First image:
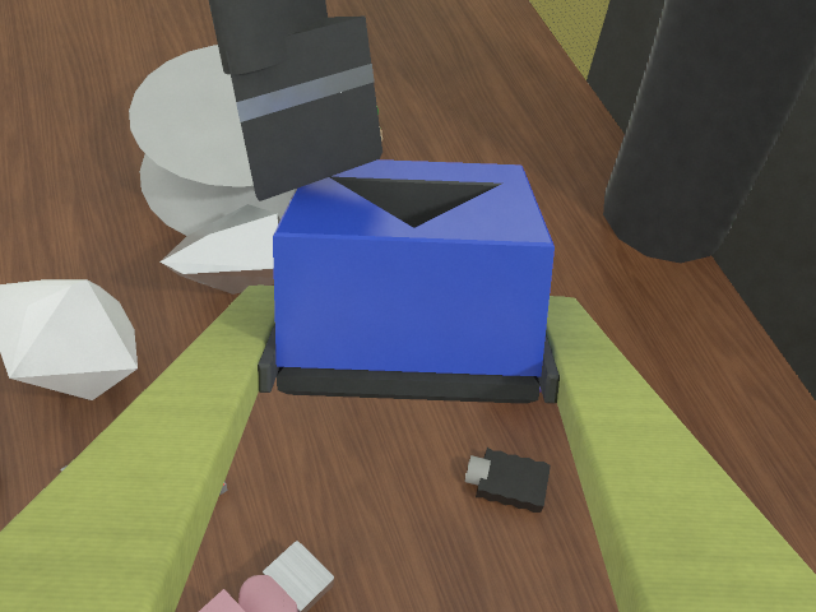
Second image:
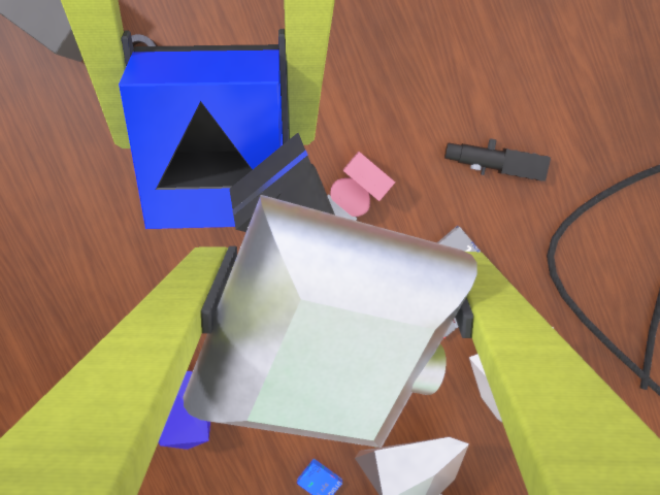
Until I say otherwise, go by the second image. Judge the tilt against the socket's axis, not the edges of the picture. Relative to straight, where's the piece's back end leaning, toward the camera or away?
It's leaning toward the camera.
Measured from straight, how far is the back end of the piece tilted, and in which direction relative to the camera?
7.1°, toward the camera
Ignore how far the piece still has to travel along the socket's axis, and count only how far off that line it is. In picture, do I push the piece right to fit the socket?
No
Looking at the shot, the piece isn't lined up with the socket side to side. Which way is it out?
Right
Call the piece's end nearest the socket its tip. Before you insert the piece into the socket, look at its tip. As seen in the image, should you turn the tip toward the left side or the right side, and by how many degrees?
The right side, 7.1 degrees
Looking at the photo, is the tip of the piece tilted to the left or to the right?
To the left.
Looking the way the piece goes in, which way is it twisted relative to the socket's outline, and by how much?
Clockwise, 22.7°
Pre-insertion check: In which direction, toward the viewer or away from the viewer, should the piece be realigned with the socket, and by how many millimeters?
Toward the viewer, 1.3 mm
